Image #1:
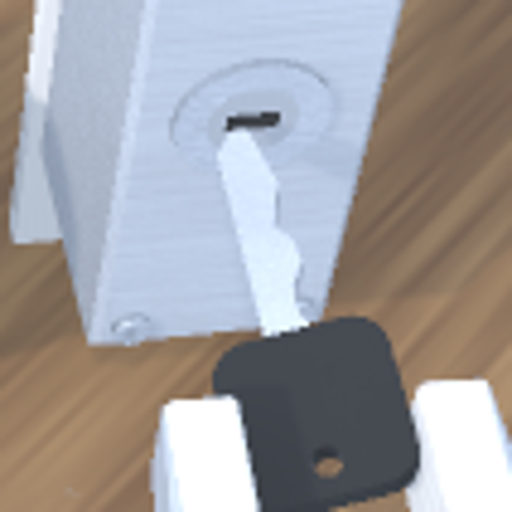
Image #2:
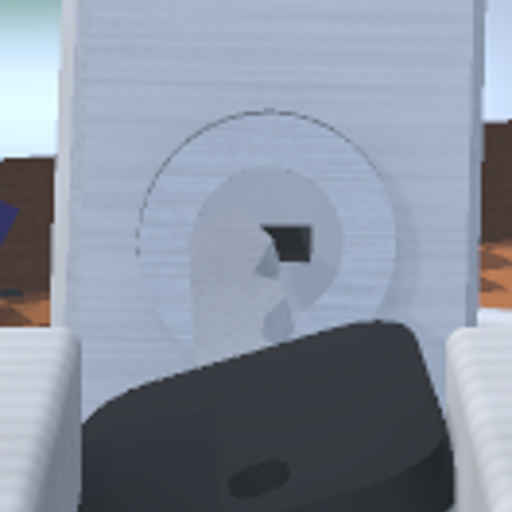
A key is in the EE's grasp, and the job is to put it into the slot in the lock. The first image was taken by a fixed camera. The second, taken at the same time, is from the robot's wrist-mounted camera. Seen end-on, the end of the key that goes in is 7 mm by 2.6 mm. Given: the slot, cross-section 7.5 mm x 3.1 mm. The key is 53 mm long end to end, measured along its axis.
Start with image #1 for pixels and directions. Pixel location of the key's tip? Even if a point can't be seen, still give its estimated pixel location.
(238,134)
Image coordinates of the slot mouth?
(253,121)
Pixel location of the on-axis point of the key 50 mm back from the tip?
(331,475)
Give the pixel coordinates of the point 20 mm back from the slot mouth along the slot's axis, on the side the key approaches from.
(291,239)
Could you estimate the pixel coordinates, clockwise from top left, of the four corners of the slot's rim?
(227,116), (281,111), (277,126), (224,131)
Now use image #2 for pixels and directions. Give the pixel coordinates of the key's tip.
(231,226)
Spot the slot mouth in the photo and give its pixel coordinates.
(267,243)
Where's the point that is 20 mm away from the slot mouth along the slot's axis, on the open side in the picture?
(285,310)
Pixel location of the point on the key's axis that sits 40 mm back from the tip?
(258,440)
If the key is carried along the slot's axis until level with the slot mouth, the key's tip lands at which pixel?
(229,215)
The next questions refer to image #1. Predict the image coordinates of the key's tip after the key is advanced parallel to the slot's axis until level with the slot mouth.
(231,112)
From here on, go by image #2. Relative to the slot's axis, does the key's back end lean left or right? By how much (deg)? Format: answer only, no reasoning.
0°
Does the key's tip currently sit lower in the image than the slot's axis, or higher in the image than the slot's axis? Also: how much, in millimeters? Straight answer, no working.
Higher, 2.4 mm
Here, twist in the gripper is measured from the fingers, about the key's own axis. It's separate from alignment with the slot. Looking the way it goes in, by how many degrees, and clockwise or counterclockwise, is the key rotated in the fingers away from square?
It's rotated 16° counterclockwise away from square.
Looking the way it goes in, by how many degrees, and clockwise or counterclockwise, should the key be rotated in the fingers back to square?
It should be rotated 16° clockwise back to square.
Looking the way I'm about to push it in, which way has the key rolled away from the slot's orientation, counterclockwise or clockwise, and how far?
Counterclockwise, 18°.
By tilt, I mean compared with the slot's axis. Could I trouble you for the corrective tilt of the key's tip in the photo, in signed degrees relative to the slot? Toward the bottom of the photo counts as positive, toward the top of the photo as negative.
+5°
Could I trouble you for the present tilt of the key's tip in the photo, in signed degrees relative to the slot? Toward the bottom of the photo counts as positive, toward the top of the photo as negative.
-5°
